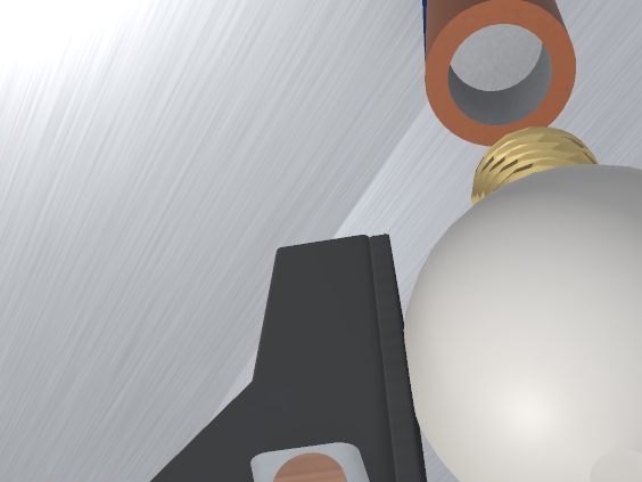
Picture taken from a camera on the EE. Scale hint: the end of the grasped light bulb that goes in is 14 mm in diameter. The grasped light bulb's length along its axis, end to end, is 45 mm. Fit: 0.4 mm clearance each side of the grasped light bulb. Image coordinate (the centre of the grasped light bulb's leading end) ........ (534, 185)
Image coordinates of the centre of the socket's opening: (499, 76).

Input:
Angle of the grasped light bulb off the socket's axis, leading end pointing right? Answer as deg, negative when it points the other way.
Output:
-2.2
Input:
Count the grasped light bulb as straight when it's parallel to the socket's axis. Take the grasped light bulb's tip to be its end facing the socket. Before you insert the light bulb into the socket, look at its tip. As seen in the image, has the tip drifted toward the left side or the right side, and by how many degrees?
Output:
The left side, 2.2 degrees
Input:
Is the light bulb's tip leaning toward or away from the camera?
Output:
It's leaning away from the camera.
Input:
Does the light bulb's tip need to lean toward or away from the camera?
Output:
It needs to lean toward the camera.
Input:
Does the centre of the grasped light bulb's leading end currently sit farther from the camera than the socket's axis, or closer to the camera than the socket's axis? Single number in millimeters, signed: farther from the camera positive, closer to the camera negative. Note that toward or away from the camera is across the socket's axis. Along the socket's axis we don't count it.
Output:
-1.0
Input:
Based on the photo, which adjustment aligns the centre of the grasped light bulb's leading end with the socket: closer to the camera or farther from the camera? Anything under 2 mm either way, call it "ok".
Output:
ok
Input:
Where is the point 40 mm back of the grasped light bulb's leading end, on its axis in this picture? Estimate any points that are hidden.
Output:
(605, 420)
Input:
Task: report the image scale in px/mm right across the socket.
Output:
7.1
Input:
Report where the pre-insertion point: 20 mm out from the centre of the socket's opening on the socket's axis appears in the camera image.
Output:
(509, 132)
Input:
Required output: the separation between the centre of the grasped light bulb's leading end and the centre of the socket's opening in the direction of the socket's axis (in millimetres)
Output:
37.4 mm
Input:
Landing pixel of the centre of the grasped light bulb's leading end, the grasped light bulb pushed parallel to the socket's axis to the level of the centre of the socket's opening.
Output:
(510, 66)
